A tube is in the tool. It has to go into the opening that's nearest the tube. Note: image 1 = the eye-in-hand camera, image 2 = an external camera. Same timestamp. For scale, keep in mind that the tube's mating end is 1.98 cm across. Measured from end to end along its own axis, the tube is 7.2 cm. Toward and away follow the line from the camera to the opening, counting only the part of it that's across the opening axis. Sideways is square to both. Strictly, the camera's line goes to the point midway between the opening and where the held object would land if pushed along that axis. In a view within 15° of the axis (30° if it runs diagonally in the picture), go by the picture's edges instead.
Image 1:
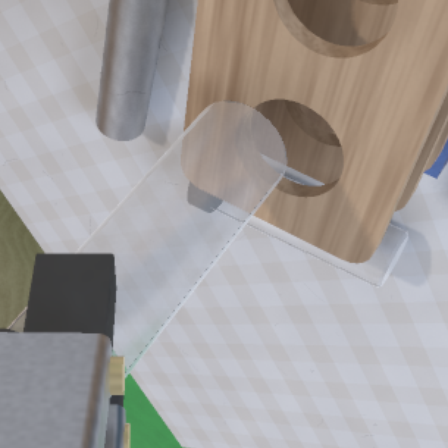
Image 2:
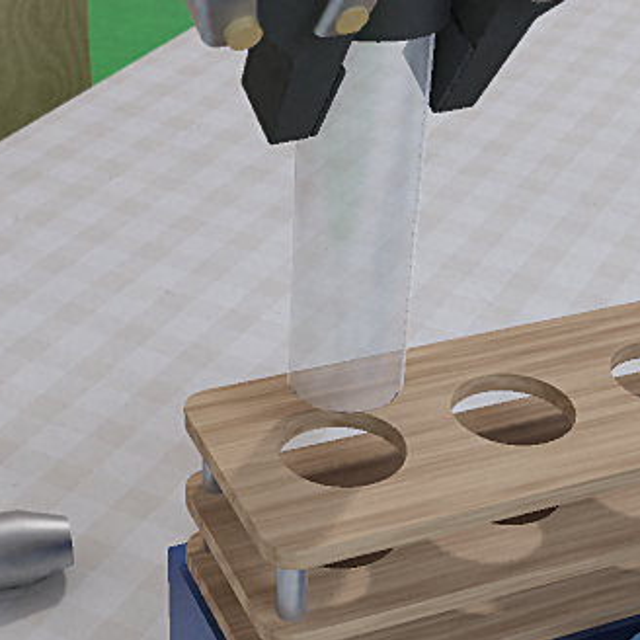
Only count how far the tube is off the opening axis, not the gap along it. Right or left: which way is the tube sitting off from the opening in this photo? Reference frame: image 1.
left

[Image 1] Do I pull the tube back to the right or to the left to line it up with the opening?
right

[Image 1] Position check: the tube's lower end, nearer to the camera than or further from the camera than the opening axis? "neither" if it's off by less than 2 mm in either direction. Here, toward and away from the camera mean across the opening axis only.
neither
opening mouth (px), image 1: (291, 150)
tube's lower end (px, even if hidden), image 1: (242, 144)
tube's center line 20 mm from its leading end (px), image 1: (188, 209)
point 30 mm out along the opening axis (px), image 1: (214, 247)
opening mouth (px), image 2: (342, 447)
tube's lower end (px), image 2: (345, 383)
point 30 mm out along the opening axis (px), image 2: (351, 294)
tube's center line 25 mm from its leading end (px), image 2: (353, 254)
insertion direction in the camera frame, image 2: [-0.04, 0.80, 0.60]
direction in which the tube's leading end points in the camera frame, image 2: [-0.04, 0.80, 0.60]
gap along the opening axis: 7.6 mm
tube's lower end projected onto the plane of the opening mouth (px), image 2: (342, 420)
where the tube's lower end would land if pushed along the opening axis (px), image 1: (262, 121)
